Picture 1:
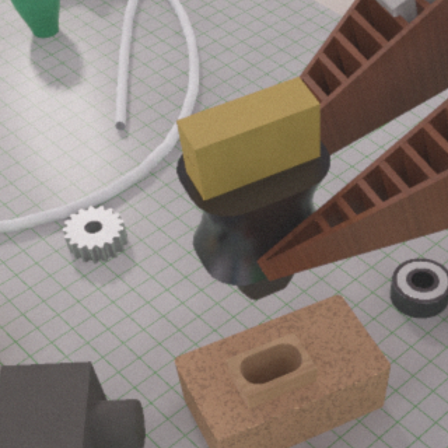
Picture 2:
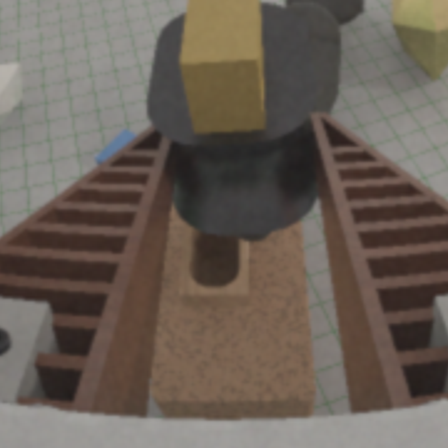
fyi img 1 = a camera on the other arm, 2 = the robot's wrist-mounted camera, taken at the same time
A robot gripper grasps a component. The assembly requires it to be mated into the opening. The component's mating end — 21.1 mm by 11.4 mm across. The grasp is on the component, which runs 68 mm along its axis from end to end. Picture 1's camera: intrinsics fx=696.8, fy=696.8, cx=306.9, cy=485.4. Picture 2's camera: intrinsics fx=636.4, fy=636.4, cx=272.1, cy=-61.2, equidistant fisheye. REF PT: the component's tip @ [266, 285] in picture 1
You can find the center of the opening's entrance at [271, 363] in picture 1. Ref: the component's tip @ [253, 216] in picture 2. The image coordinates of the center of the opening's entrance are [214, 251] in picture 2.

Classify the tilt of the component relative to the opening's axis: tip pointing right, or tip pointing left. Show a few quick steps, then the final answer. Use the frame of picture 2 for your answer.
Tip at [253, 216]
50 mm back along its center line: [231, 70]
If it were straight, that would be at [243, 77]
The difference has a component of 10.0 px left
At about 5.05 px/mm, that's 10.0 / 5.05 = 2.0 mm
Its top leans asin(2.0 / 50) = 2° that way, so its tip points right
Answer: Right

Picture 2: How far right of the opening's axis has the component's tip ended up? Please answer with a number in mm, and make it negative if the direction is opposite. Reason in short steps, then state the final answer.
Tip at [253, 216], opening at [214, 251]
Gap along the axis ≈ 26.8 mm
Pushed straight in, it lands at [257, 265]
Its miss has a component of 40.7 px right
Scale that way ≈ 3.5 px/mm
Offset = 40.7 / 3.5 = 11.6 mm
Answer: 11.6

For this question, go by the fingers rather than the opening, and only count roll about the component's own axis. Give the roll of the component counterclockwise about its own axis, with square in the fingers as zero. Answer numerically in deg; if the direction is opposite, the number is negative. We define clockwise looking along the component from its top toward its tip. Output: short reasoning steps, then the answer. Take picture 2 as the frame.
Across its tip, its midline runs from [236, 217] to [270, 215]
Square in the fingers, that would run from [236, 217] to [270, 215]
So it's rolled about 0°
Answer: 0

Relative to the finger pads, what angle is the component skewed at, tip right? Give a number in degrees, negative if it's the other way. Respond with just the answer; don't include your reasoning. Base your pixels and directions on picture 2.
4

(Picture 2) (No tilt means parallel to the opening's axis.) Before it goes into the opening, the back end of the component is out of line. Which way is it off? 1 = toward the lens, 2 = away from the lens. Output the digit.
2

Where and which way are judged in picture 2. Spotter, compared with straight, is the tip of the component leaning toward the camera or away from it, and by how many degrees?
Toward the camera, 3°

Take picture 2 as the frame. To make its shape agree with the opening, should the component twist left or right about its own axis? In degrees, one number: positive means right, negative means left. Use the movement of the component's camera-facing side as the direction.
0

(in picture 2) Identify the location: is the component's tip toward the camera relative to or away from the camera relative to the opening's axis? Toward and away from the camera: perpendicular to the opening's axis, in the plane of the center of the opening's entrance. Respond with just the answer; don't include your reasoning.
Toward
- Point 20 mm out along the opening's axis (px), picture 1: [269, 328]
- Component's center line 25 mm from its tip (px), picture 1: [260, 232]
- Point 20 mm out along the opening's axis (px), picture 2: [208, 215]
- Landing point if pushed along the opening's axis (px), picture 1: [269, 336]
